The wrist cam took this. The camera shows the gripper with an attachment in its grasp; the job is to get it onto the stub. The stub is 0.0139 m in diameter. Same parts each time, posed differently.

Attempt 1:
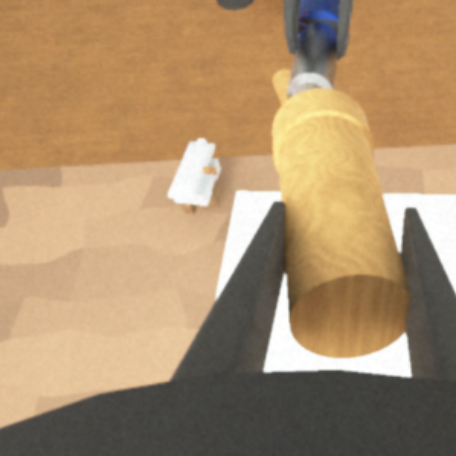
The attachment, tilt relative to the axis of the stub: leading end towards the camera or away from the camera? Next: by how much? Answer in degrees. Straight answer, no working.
0°
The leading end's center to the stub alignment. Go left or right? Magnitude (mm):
4 mm left
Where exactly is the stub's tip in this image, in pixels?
(309,97)
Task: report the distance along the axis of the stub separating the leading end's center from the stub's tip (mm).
17

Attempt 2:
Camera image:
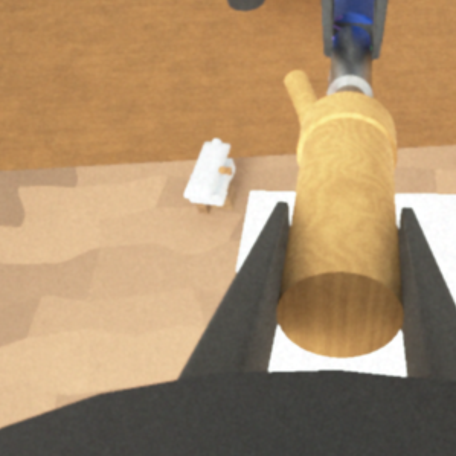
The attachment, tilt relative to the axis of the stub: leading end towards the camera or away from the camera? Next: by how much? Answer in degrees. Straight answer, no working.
0°
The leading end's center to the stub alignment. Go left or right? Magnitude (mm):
0 mm
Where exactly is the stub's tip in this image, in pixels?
(349,99)
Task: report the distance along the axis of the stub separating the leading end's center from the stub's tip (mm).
20

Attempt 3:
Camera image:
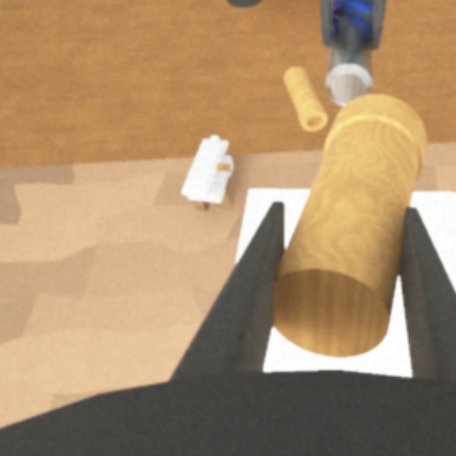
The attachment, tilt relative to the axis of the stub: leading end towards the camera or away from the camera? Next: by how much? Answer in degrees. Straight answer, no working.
1° away
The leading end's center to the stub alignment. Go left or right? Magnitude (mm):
9 mm left
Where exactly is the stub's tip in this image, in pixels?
(348,89)
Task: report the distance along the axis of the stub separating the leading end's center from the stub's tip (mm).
18

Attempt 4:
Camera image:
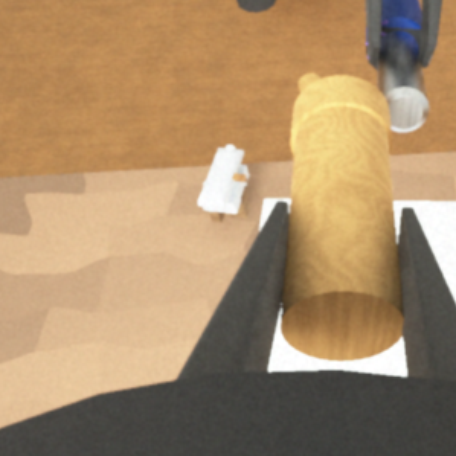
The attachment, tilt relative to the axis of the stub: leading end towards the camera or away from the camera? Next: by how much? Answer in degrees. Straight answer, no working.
8° towards
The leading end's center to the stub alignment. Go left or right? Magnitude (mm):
17 mm right
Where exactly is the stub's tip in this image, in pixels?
(404,113)
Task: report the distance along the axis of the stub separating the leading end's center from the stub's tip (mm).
4

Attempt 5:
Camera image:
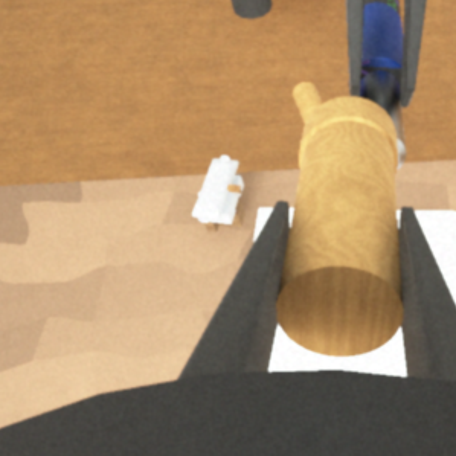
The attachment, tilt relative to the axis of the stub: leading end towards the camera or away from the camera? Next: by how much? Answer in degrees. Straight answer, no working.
3° away
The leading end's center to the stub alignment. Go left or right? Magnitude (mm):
9 mm right
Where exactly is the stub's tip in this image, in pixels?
(382,158)
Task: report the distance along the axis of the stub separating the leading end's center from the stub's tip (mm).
1

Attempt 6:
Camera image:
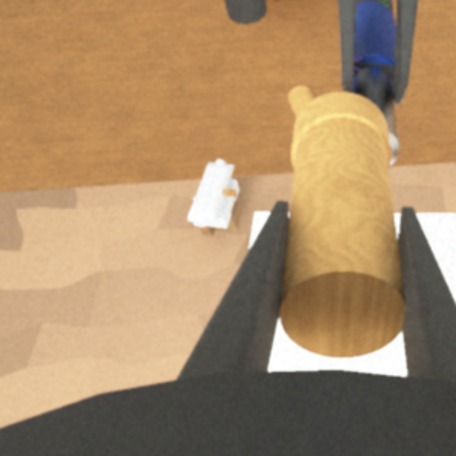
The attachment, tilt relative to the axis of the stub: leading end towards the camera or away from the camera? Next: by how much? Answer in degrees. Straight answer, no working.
0°
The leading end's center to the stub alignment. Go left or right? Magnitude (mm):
10 mm right
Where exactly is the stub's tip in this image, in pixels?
(375,153)
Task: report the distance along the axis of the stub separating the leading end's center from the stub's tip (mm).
1

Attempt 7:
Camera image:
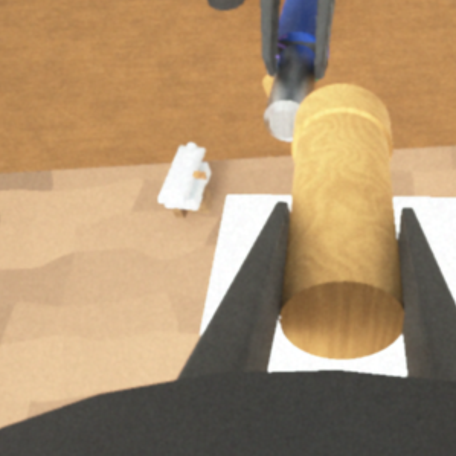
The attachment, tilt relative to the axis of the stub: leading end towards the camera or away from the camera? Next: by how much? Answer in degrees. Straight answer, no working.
3° towards
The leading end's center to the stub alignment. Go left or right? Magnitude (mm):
16 mm left
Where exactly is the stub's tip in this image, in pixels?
(286,124)
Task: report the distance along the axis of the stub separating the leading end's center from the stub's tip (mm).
14

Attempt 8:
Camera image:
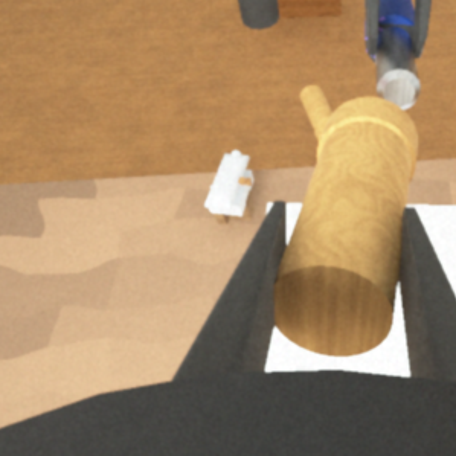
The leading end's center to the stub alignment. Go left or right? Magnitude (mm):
9 mm right
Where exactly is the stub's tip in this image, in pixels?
(398,92)
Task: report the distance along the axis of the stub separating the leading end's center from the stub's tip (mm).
30
